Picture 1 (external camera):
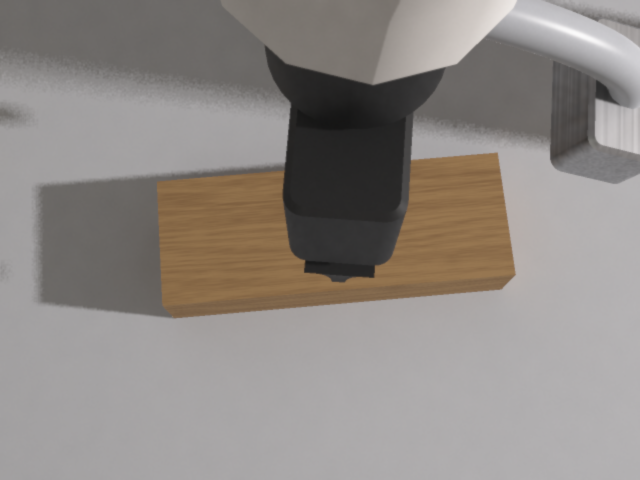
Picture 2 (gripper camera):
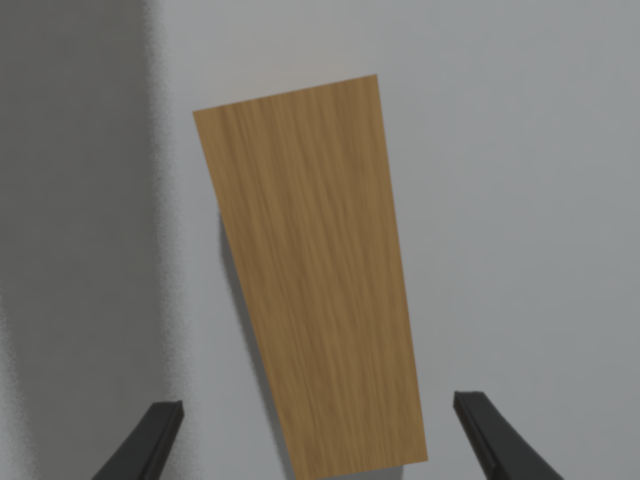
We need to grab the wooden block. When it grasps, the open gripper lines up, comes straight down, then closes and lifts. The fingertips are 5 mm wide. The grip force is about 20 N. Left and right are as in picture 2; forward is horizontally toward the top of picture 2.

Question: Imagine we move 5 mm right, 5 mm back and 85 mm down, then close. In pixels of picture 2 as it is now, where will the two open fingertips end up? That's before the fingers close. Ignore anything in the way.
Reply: (249, 286) and (401, 281)

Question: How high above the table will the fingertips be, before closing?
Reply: 4 mm

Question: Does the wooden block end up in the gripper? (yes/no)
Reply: yes

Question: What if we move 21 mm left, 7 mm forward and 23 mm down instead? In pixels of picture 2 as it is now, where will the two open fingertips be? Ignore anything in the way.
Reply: (136, 336) and (365, 328)

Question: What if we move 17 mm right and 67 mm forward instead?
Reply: (230, 149) and (567, 140)

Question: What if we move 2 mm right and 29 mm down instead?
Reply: (216, 345) and (430, 338)

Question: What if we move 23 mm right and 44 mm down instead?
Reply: (282, 320) and (475, 314)

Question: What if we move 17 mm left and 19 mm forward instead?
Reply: (107, 345) and (395, 336)

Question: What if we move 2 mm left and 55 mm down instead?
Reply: (219, 307) and (401, 301)
